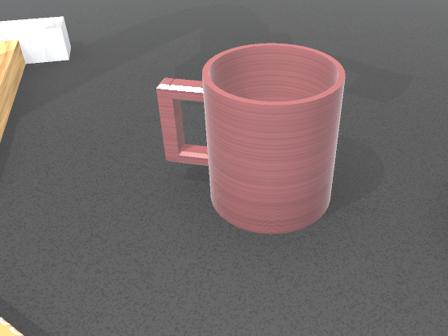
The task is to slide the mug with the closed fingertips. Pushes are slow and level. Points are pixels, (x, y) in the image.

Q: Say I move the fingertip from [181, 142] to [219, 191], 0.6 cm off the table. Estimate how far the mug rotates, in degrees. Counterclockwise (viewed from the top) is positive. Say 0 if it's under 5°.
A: 28
